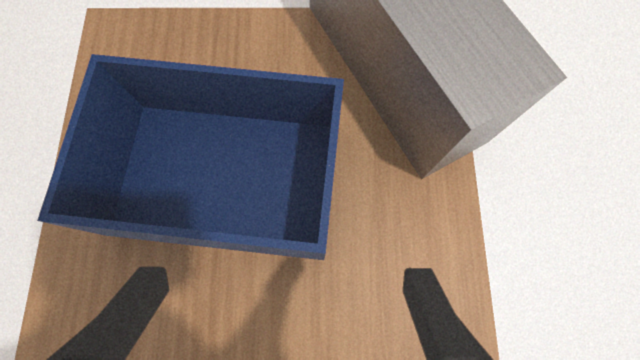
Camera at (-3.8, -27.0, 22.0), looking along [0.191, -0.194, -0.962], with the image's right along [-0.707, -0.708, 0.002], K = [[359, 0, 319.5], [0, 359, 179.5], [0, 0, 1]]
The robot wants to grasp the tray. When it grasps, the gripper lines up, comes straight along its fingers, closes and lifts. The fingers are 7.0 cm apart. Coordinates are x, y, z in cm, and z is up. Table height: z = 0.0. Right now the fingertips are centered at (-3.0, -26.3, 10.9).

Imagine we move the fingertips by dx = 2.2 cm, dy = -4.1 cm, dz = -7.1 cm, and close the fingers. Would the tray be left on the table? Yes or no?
No

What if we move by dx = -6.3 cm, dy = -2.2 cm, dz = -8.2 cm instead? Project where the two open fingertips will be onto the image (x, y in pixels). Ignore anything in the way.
(350, 340) and (491, 341)

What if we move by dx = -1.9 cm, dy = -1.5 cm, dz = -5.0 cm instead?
(270, 286) and (433, 287)
